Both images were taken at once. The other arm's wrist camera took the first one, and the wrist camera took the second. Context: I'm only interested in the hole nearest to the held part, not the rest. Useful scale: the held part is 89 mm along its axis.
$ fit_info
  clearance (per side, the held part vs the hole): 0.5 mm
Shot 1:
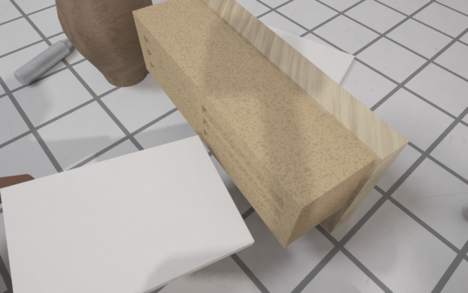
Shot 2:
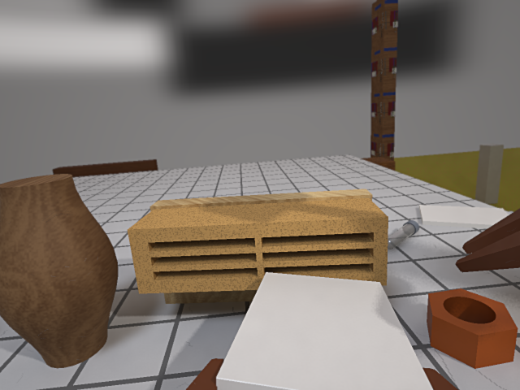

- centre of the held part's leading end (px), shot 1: (223, 185)
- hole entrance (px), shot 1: (236, 173)
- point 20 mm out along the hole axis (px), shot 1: (202, 193)
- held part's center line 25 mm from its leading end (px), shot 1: (174, 202)
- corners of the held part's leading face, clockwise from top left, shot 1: (198, 135), (254, 241), (252, 244), (197, 140)
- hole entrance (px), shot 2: (317, 270)
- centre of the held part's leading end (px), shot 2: (320, 280)
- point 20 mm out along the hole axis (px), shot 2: (322, 288)
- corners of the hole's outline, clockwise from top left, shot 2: (263, 267), (373, 263), (373, 272), (264, 276)
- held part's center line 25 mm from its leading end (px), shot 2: (321, 300)
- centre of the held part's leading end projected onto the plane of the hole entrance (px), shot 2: (319, 273)
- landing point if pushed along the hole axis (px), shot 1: (237, 177)
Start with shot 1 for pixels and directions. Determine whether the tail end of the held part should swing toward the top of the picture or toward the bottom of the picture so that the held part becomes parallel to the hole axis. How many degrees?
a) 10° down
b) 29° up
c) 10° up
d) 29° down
a
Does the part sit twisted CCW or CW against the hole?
It sits twisted 4° CW.
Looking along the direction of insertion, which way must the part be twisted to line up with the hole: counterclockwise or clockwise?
counterclockwise
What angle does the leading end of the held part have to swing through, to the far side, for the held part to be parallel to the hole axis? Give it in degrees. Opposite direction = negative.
-5
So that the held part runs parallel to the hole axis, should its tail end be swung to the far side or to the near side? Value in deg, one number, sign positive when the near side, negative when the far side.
-5
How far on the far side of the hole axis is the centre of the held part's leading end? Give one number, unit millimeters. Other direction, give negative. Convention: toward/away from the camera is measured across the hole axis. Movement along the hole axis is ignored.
1.6
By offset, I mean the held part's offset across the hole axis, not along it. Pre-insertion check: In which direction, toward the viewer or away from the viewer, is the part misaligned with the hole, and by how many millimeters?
Away from the viewer, 1.6 mm
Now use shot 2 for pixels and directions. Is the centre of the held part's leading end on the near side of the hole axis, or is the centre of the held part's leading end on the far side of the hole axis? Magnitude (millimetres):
2.2 mm to the far side
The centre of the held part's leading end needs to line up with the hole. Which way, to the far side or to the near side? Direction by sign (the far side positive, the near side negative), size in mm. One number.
-2.2
